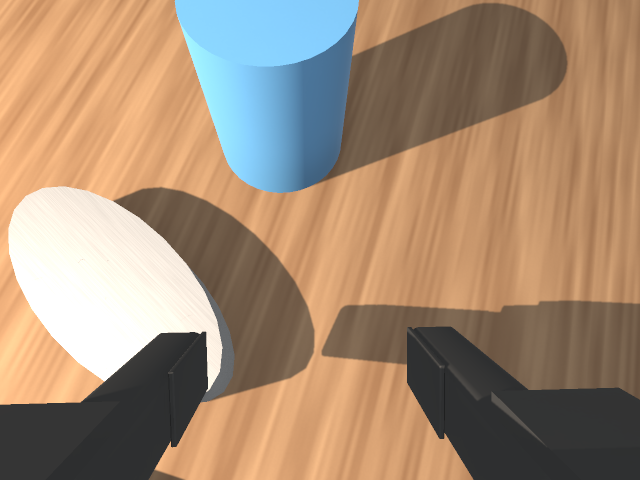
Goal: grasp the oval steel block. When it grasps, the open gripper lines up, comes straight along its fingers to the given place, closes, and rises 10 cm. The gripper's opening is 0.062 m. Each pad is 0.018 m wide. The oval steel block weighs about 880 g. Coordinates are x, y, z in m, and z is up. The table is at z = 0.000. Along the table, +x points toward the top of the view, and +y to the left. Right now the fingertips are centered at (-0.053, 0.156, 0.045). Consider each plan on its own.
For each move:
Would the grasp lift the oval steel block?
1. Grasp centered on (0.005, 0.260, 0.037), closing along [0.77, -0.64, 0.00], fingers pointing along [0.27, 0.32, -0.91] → No
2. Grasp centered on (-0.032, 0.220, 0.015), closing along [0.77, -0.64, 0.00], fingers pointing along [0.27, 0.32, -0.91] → Yes
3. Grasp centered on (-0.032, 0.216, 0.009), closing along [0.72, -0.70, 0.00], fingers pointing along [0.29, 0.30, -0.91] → Yes
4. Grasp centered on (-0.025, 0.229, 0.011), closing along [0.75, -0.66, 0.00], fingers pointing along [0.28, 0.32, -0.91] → Yes
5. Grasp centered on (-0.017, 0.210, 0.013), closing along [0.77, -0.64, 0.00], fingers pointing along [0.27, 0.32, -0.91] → No
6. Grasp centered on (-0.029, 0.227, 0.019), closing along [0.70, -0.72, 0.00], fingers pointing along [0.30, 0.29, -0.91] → Yes
